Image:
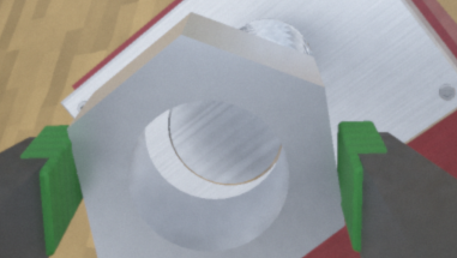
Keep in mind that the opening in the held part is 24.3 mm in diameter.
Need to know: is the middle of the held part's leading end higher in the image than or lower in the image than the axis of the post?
Higher

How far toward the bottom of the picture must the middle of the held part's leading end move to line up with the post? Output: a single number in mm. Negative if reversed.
3.1

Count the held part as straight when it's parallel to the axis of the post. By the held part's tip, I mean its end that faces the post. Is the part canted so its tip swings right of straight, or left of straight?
Left

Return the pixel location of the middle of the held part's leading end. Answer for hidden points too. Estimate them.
[214, 134]

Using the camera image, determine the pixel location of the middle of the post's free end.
[225, 130]

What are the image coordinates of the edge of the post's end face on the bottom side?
[225, 183]

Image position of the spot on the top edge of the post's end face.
[224, 75]

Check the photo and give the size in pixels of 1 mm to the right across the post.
5.1

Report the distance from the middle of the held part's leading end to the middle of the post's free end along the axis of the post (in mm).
11.4 mm

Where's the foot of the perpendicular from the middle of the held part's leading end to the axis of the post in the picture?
[211, 151]

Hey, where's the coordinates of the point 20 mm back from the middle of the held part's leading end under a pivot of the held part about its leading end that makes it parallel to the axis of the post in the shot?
[185, 177]

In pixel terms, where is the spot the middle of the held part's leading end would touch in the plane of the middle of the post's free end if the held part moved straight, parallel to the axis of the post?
[227, 115]
